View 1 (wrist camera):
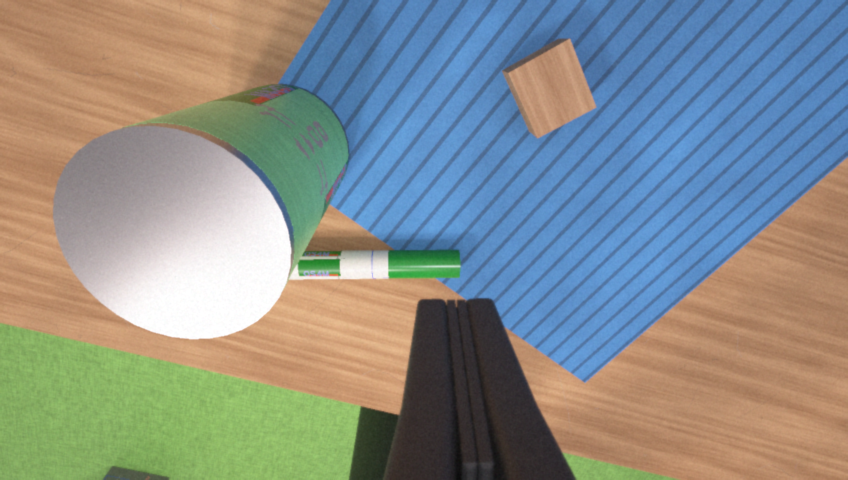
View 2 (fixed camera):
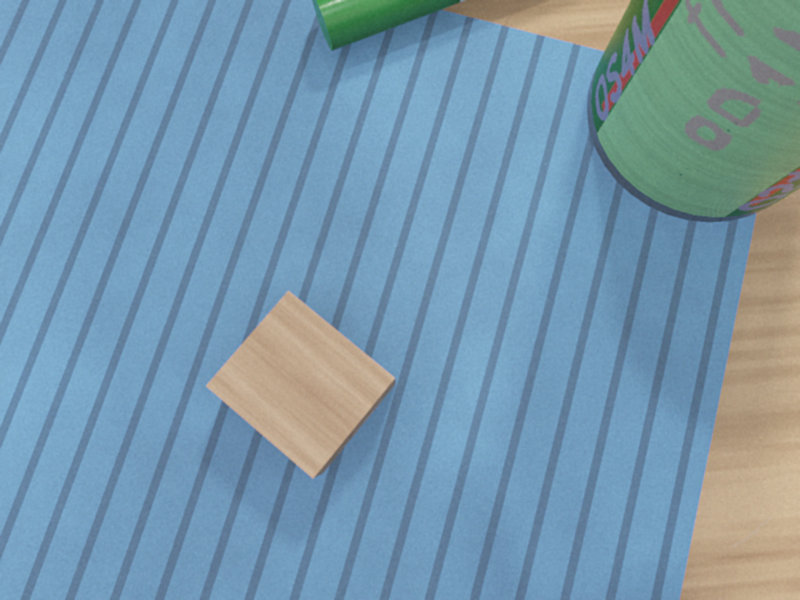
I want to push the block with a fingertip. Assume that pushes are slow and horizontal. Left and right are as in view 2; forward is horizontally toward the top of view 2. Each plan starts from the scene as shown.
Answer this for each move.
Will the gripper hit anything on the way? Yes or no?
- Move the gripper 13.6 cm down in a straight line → No
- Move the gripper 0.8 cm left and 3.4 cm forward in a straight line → No
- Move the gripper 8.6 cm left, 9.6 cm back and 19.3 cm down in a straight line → Yes
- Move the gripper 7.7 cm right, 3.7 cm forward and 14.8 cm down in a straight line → Yes
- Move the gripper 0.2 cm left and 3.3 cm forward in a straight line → No
